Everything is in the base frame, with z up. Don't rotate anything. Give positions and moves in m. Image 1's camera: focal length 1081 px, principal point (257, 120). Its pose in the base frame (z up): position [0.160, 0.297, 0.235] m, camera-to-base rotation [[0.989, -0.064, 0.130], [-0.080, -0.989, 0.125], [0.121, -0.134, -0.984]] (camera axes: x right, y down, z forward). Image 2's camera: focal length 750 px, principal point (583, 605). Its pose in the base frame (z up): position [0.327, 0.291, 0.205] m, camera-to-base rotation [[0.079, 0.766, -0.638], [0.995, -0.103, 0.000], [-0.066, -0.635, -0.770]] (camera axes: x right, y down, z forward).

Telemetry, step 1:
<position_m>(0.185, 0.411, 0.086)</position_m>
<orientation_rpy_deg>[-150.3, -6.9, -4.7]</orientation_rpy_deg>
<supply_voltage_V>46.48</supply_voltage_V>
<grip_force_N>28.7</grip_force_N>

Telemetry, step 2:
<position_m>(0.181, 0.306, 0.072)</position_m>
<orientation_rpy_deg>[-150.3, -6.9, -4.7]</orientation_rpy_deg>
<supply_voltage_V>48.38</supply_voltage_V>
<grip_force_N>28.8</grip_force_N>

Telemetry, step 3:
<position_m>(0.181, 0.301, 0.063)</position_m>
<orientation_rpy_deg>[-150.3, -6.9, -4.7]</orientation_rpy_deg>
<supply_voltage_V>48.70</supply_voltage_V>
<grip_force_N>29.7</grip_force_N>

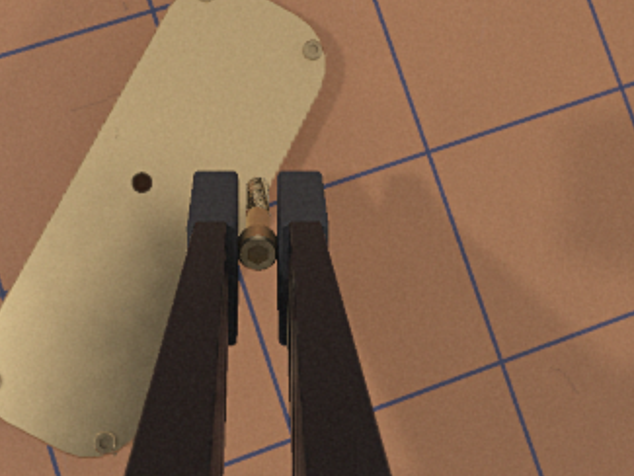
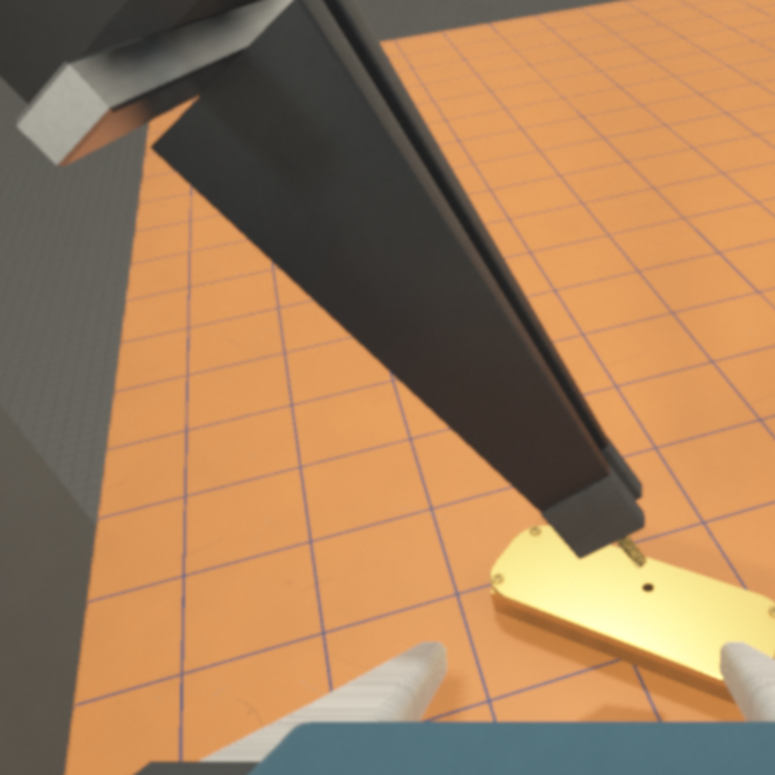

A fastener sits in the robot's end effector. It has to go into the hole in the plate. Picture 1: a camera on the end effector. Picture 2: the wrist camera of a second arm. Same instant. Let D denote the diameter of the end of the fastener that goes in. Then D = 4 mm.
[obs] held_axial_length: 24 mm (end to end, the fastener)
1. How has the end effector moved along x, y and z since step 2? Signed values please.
(0.000, -0.005, -0.009)
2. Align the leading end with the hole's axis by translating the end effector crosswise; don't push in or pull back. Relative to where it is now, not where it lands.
(-0.019, 0.005, 0.000)
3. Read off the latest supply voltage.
48.70 V
